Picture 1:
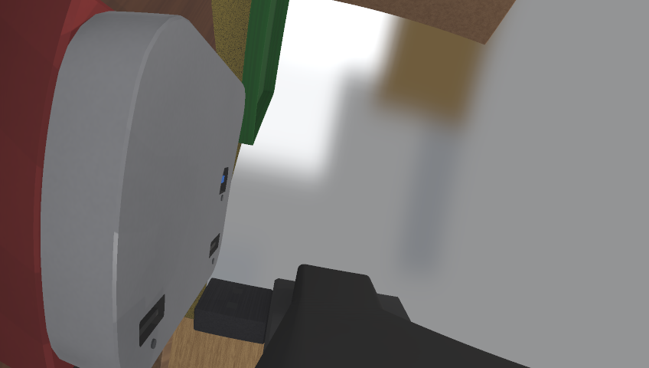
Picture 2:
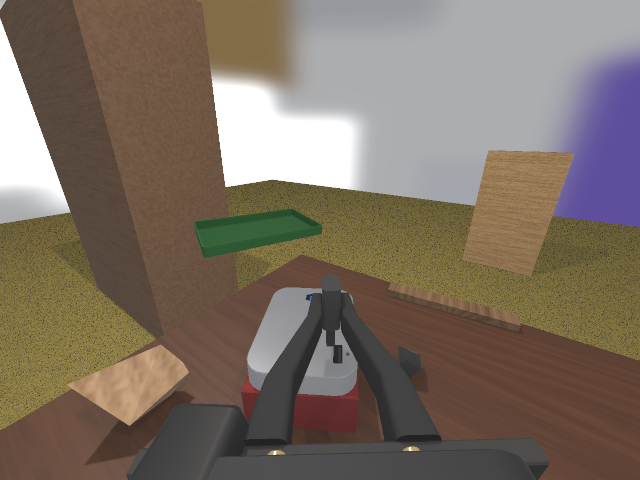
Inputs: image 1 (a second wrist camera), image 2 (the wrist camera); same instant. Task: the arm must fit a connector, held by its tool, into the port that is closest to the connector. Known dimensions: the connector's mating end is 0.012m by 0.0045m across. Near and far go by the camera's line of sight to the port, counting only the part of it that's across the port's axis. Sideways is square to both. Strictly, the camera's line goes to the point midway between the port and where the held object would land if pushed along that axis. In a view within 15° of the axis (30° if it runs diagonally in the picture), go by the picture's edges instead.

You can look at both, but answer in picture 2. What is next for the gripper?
Turn the connector 4.8 degrees clockwise, as seen from its tail end. Move the connector 0.48 cm right and 0.23 cm to the near side. Then guide it straight in.
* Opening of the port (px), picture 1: (152, 319)
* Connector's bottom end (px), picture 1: (202, 302)
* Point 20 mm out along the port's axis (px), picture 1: (260, 344)
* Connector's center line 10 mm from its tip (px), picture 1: (257, 313)
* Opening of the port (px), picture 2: (337, 353)
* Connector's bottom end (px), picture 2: (330, 338)
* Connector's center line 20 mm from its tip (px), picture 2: (330, 308)
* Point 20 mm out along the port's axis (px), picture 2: (339, 325)
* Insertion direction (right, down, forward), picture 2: [-0.02, 0.94, 0.35]
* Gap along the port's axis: 0.85 cm
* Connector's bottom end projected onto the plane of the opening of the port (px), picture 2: (329, 349)
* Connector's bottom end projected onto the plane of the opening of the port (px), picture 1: (158, 290)
